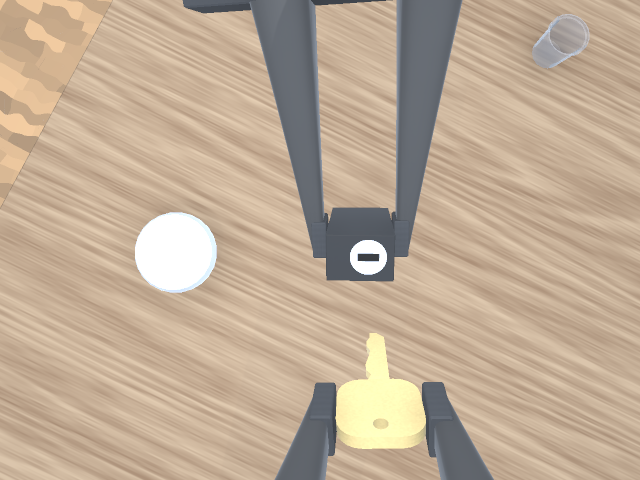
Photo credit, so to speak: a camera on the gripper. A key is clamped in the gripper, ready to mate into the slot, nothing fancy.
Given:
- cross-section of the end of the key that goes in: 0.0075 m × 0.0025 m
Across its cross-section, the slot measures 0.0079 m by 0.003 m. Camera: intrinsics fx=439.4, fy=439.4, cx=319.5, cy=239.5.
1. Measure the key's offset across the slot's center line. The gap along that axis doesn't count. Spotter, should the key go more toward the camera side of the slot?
Yes
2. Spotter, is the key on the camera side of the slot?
No
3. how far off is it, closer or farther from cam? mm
farther, 25.7 mm
